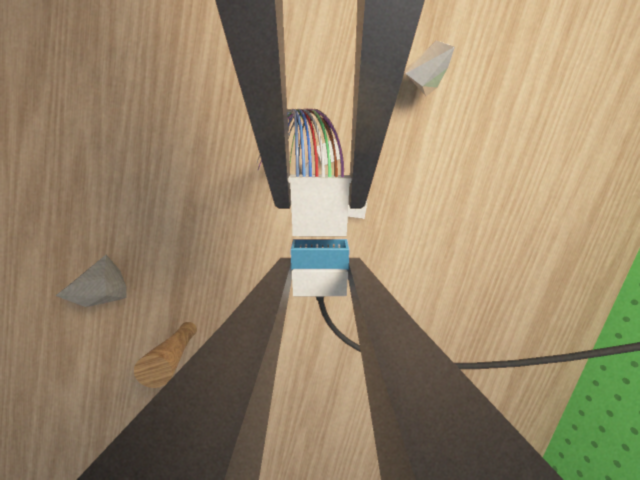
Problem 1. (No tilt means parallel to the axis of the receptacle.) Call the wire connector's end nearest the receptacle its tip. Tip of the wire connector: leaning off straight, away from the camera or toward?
Toward
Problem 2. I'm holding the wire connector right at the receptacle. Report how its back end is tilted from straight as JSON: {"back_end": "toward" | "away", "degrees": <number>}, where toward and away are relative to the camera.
{"back_end": "away", "degrees": 2}
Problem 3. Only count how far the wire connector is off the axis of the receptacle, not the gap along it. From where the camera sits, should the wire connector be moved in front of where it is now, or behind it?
behind
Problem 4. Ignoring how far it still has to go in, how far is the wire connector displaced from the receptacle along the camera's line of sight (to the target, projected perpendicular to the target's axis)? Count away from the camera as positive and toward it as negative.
-2.6 mm
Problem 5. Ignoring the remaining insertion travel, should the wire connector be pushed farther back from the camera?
Yes.
